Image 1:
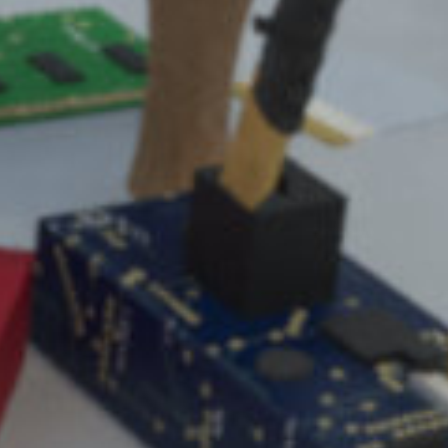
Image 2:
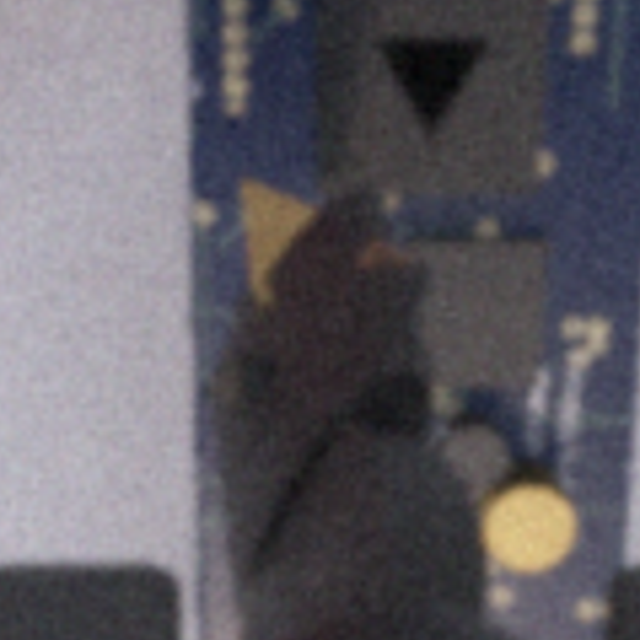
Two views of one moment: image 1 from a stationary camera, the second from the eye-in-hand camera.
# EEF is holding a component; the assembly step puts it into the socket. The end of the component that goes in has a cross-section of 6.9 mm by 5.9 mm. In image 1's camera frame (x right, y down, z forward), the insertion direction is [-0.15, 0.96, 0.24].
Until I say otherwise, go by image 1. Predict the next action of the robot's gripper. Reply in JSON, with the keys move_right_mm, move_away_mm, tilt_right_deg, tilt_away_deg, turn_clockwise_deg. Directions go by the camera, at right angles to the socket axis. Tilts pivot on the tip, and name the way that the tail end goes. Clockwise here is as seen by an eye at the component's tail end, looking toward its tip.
{"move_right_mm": 2.6, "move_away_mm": 12.2, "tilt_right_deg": -10, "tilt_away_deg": 5, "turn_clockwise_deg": -25}
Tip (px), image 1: (248, 193)
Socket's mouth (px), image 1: (270, 183)
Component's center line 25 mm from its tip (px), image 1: (304, 14)
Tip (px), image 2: (278, 226)
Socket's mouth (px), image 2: (432, 72)
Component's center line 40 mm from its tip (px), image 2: (351, 600)
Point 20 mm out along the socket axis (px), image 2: (457, 145)
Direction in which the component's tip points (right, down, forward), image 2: [-0.08, -0.58, 0.81]
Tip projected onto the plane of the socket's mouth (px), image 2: (278, 211)
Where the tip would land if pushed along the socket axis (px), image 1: (244, 221)

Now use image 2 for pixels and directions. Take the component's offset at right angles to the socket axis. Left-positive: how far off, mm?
9.2 mm
